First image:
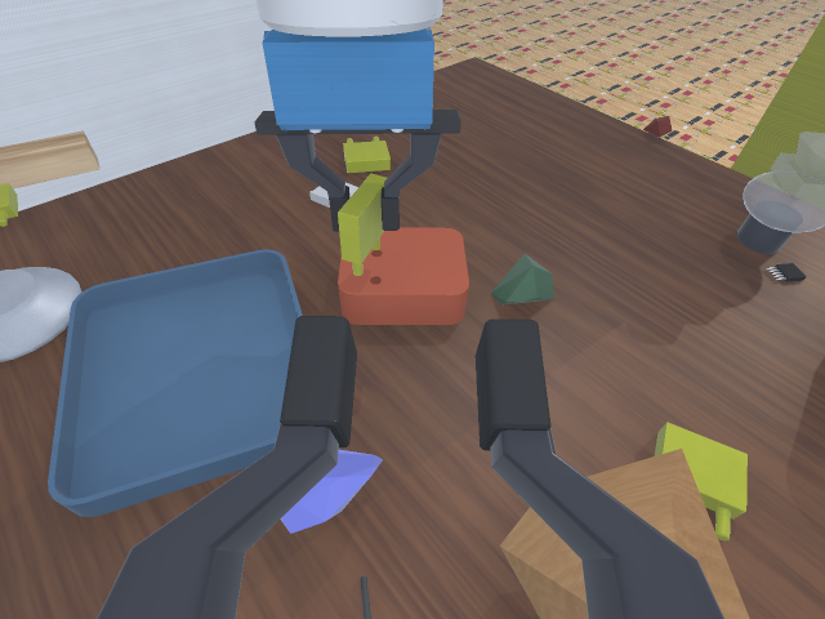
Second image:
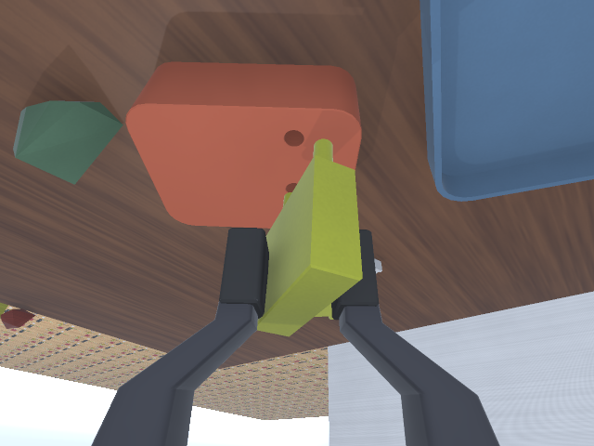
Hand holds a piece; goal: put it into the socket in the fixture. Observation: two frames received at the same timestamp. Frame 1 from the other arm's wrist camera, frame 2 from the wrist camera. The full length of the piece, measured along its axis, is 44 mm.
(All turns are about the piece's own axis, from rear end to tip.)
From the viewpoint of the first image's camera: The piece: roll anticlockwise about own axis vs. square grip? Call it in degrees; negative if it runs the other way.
-23

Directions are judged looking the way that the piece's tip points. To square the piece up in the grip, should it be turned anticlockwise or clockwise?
anticlockwise

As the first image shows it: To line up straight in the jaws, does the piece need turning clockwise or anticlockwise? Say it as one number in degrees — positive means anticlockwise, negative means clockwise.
23

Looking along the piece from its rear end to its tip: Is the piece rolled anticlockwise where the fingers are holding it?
no
